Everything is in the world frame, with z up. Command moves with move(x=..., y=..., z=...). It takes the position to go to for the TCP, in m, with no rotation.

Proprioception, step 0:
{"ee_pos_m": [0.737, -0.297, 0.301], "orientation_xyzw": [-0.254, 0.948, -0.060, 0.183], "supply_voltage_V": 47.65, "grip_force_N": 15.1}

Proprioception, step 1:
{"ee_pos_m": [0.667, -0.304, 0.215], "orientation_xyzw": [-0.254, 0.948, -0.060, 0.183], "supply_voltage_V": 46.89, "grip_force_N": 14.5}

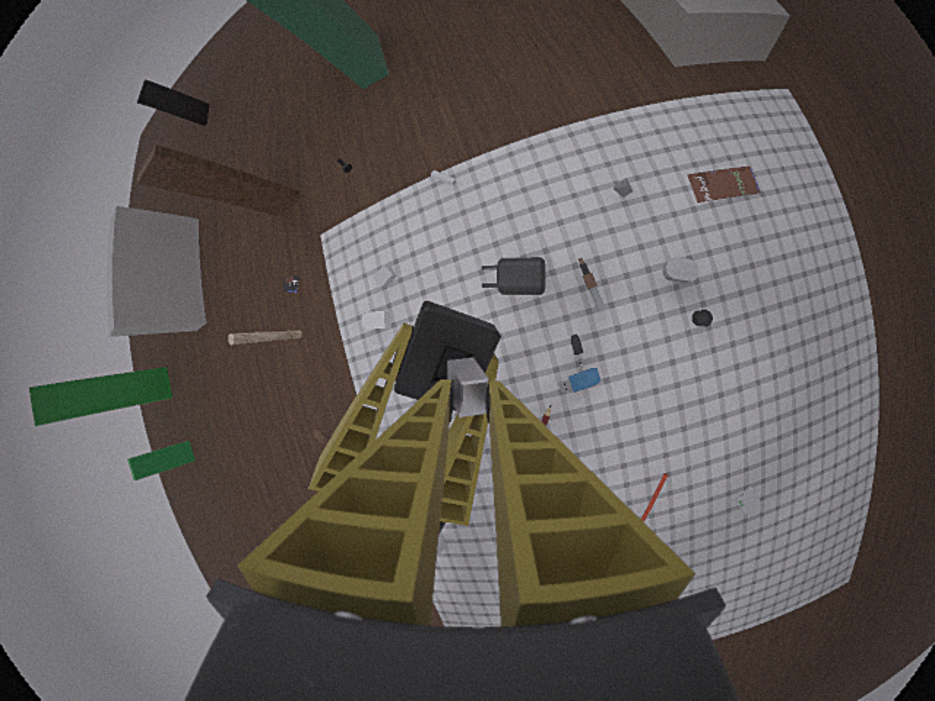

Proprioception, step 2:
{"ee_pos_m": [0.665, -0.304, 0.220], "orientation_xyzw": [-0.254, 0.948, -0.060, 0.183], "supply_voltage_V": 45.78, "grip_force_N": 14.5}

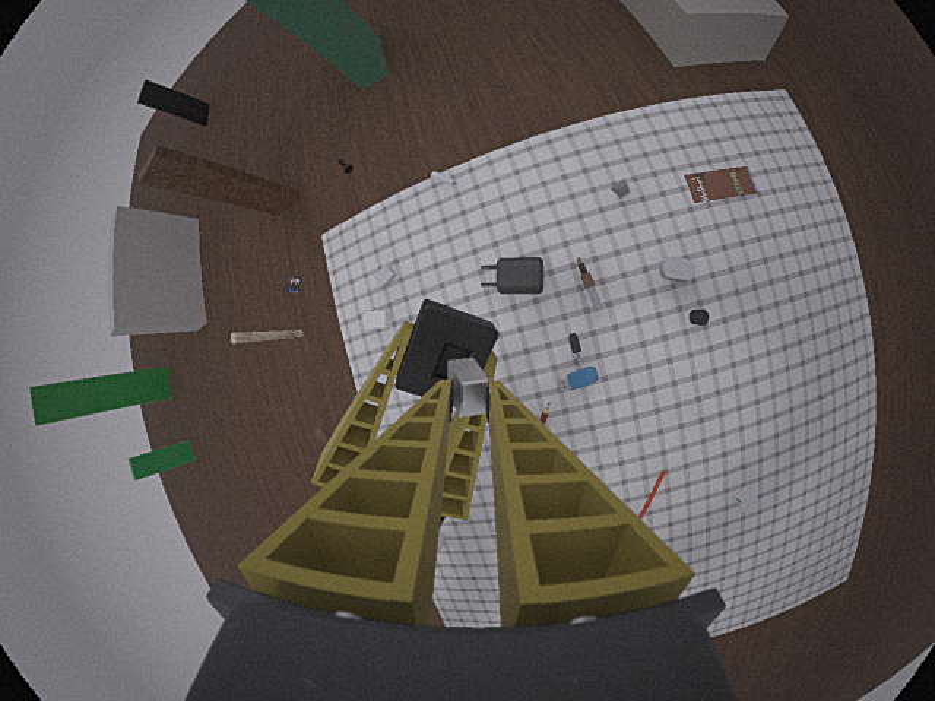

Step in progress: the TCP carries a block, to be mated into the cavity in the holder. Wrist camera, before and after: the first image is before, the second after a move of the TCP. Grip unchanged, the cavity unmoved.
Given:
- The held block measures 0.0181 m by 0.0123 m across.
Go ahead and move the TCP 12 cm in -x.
move(x=0.545, y=-0.304, z=0.220)
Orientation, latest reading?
[-0.254, 0.948, -0.060, 0.183]
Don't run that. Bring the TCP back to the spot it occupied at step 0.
move(x=0.737, y=-0.297, z=0.301)
